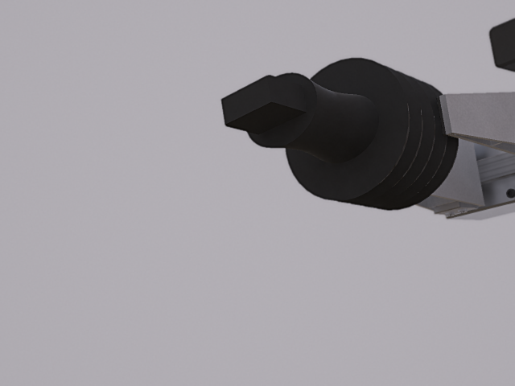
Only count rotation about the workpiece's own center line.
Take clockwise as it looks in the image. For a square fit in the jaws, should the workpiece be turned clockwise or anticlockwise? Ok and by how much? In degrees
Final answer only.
5.0 degrees clockwise
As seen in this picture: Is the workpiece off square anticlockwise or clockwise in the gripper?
anticlockwise
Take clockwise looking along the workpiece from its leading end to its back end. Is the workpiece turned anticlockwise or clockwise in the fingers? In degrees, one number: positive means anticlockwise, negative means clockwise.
5.0
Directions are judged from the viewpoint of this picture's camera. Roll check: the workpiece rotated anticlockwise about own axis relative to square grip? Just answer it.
yes
